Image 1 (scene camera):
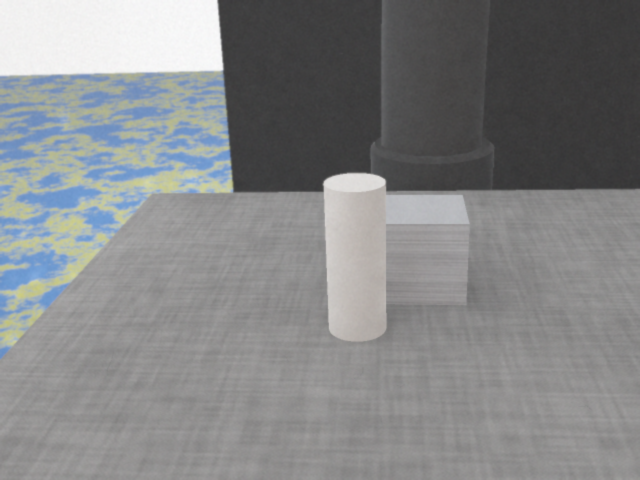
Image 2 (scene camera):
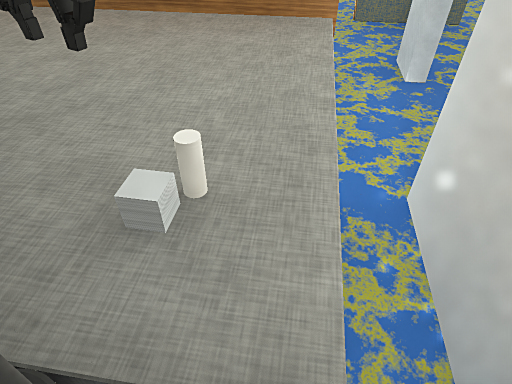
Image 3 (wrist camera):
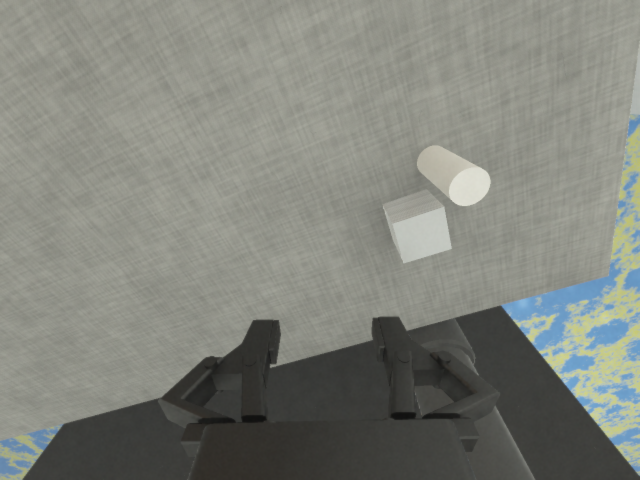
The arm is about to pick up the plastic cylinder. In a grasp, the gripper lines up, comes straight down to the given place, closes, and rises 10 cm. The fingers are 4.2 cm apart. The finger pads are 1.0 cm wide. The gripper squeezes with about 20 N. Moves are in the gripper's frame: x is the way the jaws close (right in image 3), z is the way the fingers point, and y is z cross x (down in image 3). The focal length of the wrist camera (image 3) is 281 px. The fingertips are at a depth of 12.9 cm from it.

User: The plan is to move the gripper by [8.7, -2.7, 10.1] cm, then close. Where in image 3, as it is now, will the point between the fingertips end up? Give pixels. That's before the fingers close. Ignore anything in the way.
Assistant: [442, 189]

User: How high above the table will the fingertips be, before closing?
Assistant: 4.8 cm

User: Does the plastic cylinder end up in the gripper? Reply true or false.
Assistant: false

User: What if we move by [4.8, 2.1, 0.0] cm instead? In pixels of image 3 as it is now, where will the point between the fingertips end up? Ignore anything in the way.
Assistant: [423, 354]

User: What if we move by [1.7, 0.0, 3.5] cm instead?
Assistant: [354, 277]

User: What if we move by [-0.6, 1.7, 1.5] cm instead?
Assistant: [314, 328]

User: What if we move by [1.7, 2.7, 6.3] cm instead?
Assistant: [349, 285]

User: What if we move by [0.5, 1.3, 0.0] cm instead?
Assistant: [336, 344]

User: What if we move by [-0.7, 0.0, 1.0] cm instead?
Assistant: [311, 310]

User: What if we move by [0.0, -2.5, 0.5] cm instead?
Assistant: [324, 274]

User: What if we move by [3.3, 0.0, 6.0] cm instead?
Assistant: [374, 253]
